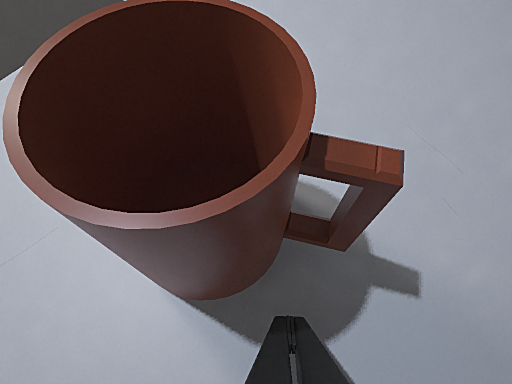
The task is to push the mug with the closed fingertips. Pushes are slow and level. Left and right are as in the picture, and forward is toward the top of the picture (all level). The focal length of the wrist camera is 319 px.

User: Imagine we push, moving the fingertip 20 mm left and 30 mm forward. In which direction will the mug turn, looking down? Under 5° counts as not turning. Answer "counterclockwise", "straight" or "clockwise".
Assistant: straight

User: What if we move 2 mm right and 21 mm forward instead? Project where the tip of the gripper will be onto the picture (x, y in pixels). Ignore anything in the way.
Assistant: (290, 269)

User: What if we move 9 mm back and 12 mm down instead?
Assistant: (287, 344)

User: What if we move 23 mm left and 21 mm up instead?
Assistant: (229, 314)
